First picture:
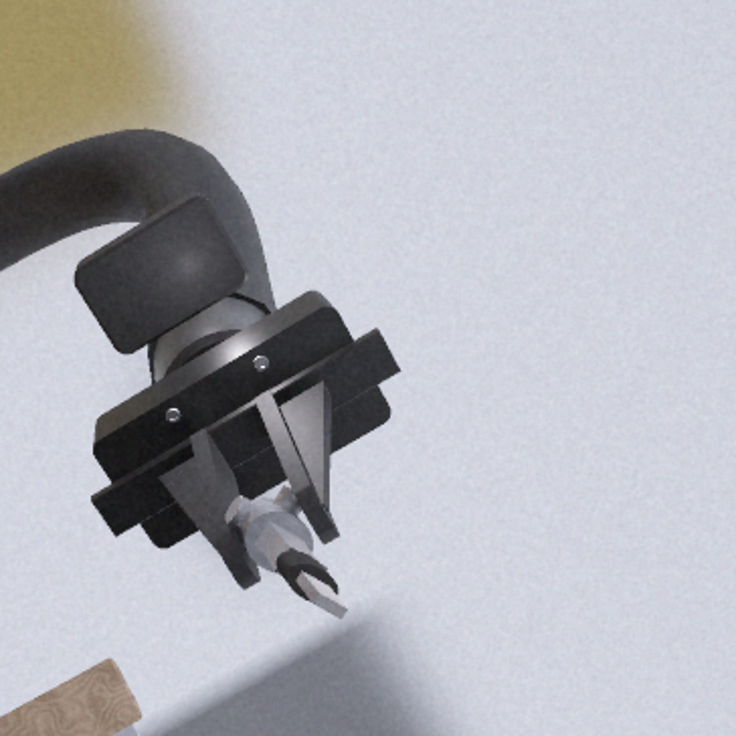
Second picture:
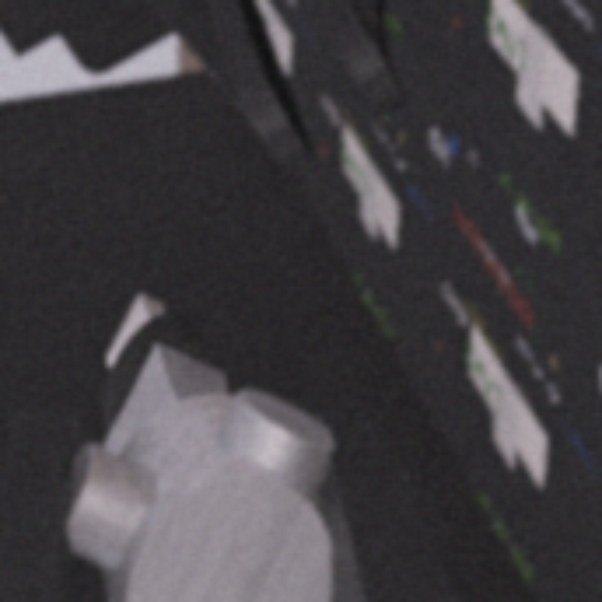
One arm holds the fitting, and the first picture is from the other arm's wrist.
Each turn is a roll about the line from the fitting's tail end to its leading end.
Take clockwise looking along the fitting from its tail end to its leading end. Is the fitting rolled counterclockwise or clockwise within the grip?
Clockwise

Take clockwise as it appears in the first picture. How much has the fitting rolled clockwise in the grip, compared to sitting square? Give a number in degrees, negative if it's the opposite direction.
-27
